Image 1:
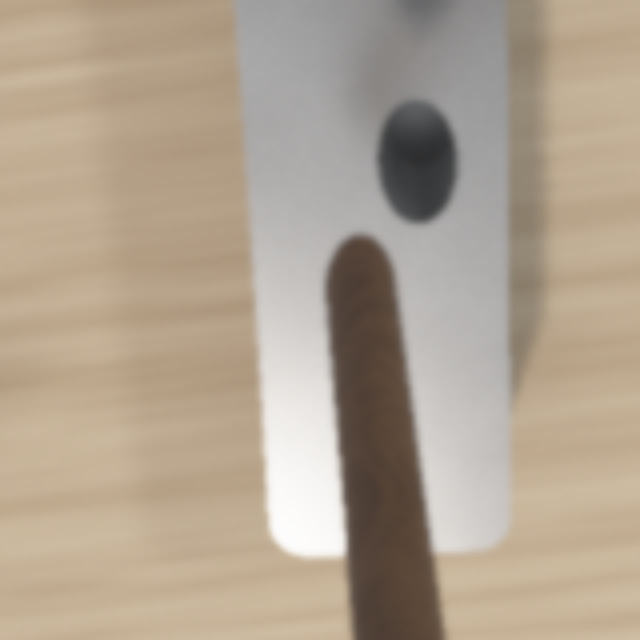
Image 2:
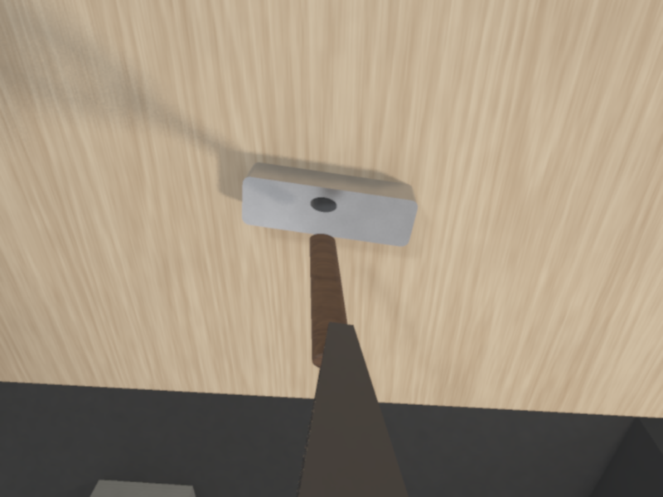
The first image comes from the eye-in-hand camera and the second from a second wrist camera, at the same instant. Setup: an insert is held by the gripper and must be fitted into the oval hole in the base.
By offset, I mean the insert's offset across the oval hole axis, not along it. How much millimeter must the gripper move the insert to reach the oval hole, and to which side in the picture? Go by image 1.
5.9 mm to the right

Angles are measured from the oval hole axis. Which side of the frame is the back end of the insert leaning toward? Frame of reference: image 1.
Right

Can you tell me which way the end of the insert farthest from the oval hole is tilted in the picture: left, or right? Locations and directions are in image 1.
Right

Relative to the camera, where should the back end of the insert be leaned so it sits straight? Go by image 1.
Toward the camera

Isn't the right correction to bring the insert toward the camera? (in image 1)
Yes
